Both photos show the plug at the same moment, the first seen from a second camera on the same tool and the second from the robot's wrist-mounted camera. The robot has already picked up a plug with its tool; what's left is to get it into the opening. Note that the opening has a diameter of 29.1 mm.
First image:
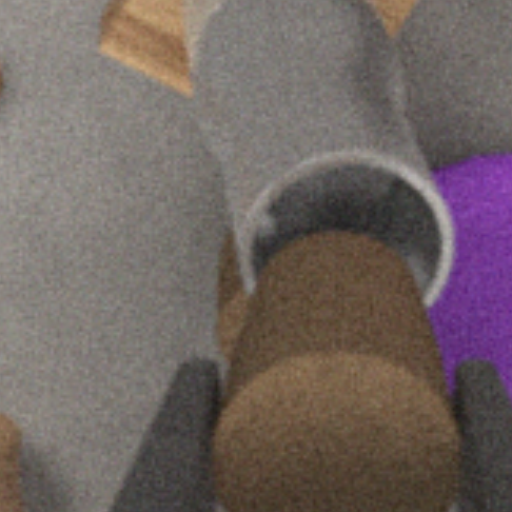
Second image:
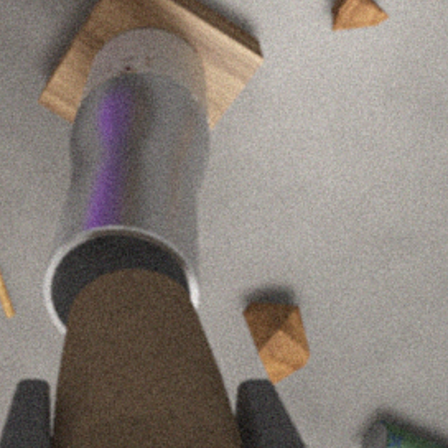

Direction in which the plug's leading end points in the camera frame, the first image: [0.00, -0.33, 0.94]
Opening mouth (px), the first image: (347, 253)
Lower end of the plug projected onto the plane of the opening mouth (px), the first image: (326, 270)
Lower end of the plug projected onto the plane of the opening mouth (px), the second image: (135, 286)
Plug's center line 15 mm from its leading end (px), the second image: (137, 378)
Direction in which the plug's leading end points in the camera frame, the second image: [0.00, -0.39, 0.92]

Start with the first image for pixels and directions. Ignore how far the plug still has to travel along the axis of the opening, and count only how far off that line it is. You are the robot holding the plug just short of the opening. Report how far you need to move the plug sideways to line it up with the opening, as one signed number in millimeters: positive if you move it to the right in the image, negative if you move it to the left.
+3.8 mm

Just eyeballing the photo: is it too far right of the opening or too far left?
It's too far left.

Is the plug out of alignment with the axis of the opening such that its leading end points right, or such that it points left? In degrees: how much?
7° right

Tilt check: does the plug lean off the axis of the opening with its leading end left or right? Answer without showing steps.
Right
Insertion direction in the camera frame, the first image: [-0.13, -0.34, 0.93]
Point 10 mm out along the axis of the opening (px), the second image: (116, 326)
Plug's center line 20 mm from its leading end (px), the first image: (336, 381)
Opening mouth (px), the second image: (119, 296)

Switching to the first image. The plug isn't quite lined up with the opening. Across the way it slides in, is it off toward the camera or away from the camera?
away

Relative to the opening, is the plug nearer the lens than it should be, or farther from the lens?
Farther
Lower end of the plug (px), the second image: (132, 323)
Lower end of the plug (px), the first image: (336, 309)
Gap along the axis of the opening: 12.3 mm
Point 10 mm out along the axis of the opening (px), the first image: (356, 284)

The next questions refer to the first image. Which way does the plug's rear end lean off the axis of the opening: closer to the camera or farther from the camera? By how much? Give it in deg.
3° closer

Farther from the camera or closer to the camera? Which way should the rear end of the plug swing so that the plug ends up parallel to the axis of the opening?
Farther

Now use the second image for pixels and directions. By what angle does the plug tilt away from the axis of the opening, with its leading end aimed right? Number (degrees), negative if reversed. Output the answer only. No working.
-7

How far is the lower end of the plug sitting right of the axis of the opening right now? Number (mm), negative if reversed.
3.0

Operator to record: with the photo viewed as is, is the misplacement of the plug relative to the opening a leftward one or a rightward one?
Rightward
